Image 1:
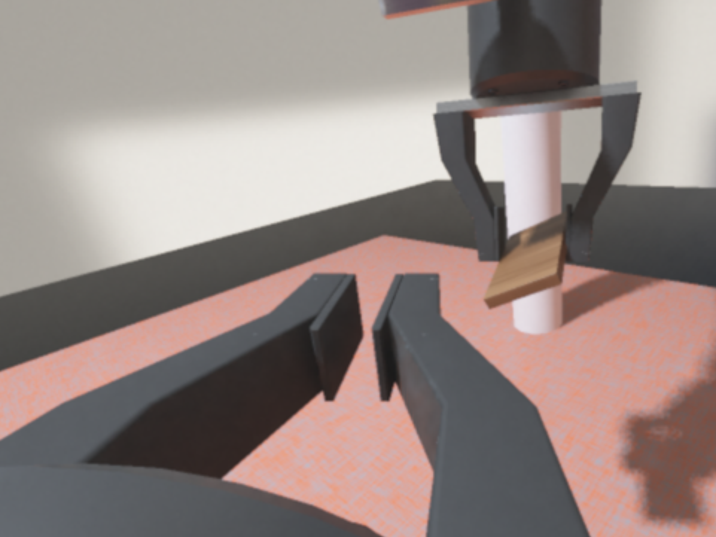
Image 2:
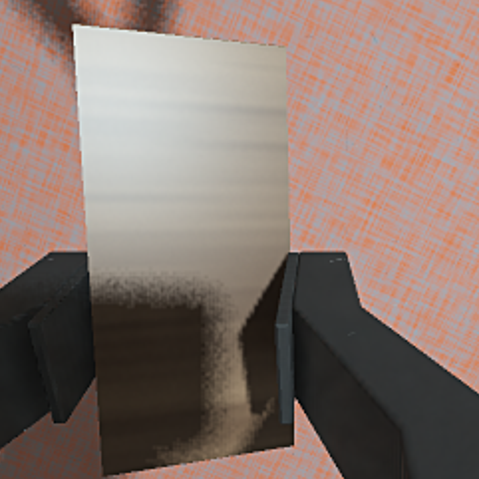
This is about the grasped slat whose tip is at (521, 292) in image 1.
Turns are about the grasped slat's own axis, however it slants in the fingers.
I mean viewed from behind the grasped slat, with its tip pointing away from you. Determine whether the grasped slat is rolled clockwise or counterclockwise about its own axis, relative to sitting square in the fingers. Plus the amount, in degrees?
clockwise, 22°
